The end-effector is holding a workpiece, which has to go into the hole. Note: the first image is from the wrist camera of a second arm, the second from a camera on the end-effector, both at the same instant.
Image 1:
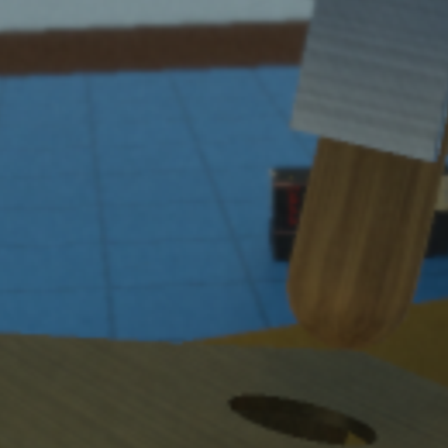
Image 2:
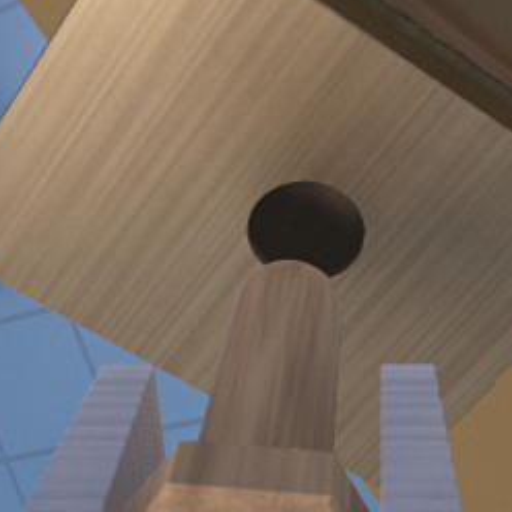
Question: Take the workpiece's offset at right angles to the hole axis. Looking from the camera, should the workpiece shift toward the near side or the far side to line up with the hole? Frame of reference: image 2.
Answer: Near side
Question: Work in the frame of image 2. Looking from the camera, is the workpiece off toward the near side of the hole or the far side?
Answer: Far side
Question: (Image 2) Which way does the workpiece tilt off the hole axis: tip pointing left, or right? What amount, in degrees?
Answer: 0 deg
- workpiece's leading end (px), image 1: [335, 345]
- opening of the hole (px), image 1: [303, 419]
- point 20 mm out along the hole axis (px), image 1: [340, 269]
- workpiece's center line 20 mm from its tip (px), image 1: [372, 191]
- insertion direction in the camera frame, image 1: [-0.20, 0.98, 0.09]
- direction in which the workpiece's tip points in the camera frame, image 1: [-0.20, 0.98, 0.09]
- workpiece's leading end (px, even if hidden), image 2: [292, 282]
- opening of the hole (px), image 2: [306, 232]
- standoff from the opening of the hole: 10.6 mm
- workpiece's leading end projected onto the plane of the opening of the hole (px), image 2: [298, 242]
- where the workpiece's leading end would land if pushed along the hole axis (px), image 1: [315, 425]
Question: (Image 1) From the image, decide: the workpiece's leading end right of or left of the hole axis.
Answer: right
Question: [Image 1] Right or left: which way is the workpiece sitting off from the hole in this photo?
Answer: right
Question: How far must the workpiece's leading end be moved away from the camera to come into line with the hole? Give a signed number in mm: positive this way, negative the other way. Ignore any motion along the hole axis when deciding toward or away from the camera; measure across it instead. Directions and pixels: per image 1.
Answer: 1.5
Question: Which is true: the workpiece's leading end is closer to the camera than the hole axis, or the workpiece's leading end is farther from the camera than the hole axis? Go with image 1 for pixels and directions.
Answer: closer
